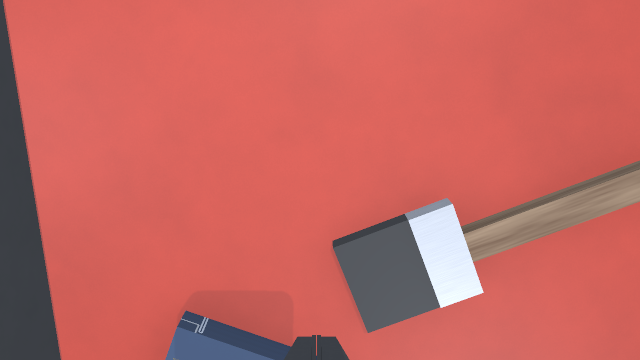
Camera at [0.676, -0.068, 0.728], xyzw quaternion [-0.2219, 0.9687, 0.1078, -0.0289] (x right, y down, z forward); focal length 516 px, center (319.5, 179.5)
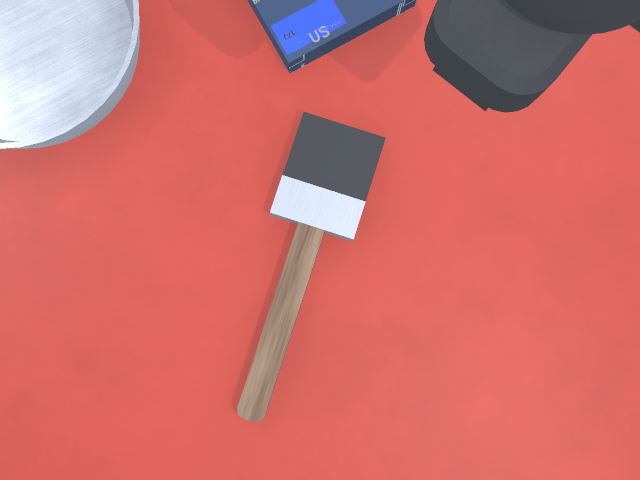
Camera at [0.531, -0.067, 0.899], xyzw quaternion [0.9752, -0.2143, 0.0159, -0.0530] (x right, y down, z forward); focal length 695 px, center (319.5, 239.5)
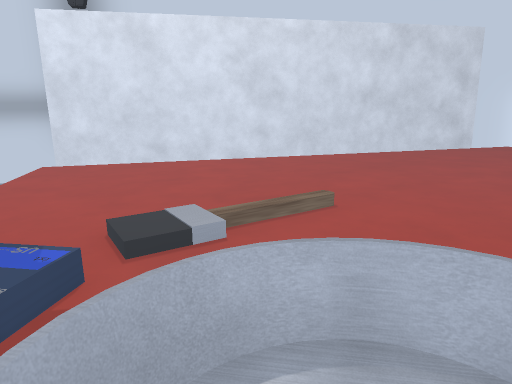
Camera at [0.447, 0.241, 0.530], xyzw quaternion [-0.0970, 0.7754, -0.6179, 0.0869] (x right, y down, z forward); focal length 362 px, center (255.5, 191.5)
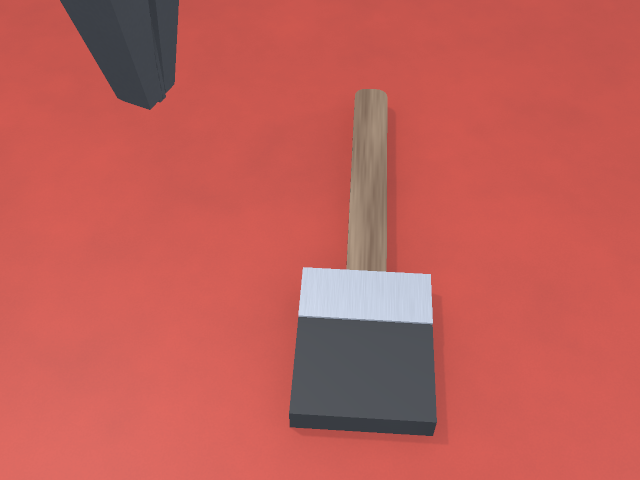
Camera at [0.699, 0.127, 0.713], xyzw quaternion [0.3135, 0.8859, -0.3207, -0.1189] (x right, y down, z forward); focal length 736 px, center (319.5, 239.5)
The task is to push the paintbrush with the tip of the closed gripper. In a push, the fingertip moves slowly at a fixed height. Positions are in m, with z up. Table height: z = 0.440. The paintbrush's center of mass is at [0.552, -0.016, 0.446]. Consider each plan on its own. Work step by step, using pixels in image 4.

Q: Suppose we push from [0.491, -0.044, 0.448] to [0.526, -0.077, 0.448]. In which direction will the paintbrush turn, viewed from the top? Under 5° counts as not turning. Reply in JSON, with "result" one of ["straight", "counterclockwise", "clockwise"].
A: Center of mass: [365, 274]
Path: [418, 178] to [324, 173]
Looking along the push, its line passes 0.062 m right of the center of mass.
Pushing on the right turns it counterclockwise.
Answer: {"result": "counterclockwise"}

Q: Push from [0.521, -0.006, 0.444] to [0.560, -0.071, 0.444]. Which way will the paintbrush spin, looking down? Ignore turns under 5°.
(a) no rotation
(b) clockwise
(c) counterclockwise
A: Center of mass: [365, 274]
Path: [428, 256] to [278, 214]
Looking along the push, its line passes 0.021 m right of the center of mass.
Pushing on the right turns it counterclockwise.
Answer: c

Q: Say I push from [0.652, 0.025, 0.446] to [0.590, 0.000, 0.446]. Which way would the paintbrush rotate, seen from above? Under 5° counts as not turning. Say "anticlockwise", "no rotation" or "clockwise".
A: Center of mass: [365, 274]
Path: [237, 474] to [323, 342]
Looking along the push, its line passes 0.001 m right of the center of mass.
The fingertip meets that side 64° from head-on, so it slides along it, and the force ends up right of the center of mass.
That turns it counterclockwise.
Answer: anticlockwise

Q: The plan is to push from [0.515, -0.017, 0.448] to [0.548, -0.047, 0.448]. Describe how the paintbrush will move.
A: Center of mass: [365, 274]
Path: [423, 231] to [328, 226]
Looking along the push, its line passes 0.026 m right of the center of mass.
Pushing on the right turns it counterclockwise.
Answer: It slides, and turns counterclockwise by about 20° (seen from above).
